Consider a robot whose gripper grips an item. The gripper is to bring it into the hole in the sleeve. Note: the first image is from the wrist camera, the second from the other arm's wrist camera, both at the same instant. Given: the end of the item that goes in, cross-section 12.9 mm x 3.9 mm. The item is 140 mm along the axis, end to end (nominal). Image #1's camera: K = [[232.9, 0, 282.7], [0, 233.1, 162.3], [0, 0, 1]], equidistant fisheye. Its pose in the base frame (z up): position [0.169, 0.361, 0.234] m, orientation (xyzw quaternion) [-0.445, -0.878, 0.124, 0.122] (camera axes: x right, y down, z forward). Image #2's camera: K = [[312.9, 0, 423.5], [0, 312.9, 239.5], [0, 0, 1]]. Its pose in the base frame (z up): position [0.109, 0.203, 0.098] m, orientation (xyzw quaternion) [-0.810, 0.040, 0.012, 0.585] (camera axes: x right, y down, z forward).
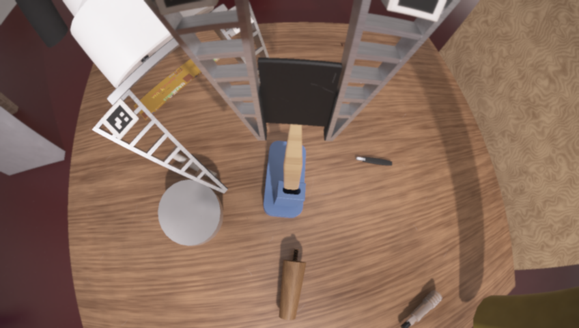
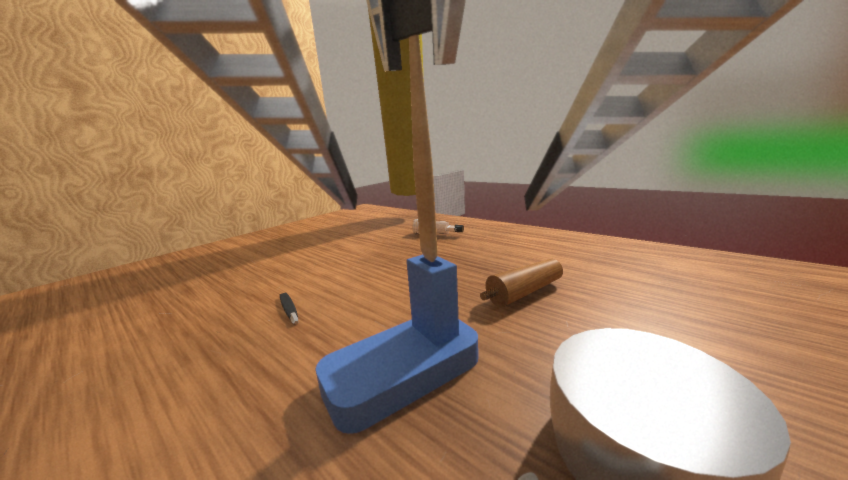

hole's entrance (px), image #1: (291, 190)
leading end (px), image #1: (291, 188)
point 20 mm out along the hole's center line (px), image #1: (295, 184)
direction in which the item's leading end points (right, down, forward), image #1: [0.01, 0.41, 0.91]
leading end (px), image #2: (429, 258)
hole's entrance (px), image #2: (430, 261)
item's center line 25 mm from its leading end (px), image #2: (426, 215)
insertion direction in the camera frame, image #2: [0.07, 0.95, 0.31]
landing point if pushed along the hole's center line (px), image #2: (429, 262)
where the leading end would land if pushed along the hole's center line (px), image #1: (290, 188)
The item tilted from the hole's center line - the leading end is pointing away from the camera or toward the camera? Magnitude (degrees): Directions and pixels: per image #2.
8 deg away
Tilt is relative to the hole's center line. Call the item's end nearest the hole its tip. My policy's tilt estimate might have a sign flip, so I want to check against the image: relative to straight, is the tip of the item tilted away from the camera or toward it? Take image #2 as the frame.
The tip is tilted away from the camera.
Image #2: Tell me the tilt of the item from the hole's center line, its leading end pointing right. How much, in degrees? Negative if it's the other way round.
0
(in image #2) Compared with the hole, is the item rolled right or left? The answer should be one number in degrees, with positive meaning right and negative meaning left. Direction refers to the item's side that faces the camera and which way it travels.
0
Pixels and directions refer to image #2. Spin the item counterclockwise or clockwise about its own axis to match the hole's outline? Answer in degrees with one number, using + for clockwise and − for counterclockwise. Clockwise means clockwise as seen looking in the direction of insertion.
0
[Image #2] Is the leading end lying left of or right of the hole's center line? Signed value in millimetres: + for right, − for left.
-1
